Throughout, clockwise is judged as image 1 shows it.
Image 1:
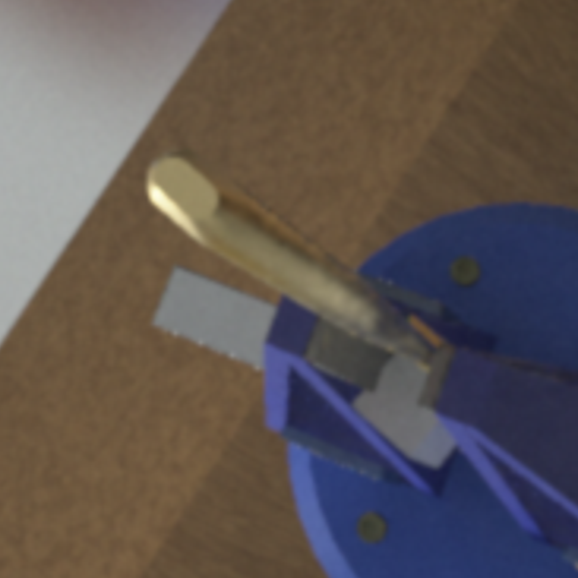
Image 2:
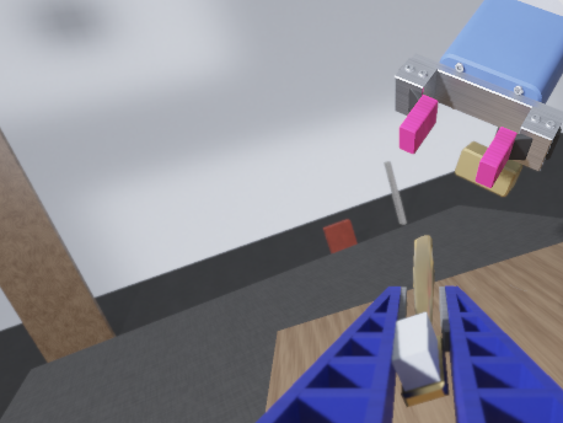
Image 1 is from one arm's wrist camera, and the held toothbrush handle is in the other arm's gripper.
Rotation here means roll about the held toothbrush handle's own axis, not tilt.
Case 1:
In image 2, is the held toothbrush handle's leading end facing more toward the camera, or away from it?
away

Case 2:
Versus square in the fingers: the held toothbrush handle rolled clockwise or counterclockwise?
clockwise

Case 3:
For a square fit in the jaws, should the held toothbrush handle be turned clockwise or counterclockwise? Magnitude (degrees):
counterclockwise, 19°
